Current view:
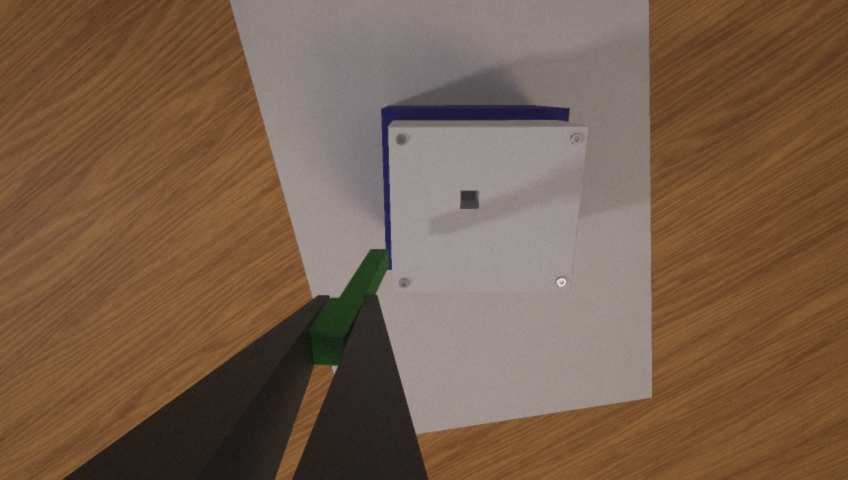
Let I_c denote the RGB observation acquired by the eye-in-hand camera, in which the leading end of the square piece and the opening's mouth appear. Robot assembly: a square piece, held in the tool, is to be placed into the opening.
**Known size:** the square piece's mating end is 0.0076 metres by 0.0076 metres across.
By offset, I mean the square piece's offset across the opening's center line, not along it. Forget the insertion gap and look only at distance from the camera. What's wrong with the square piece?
Too far from the camera.
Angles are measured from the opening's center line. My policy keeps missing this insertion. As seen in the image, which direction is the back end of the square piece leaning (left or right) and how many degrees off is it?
Left, 7 degrees
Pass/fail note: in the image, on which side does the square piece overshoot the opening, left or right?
Left
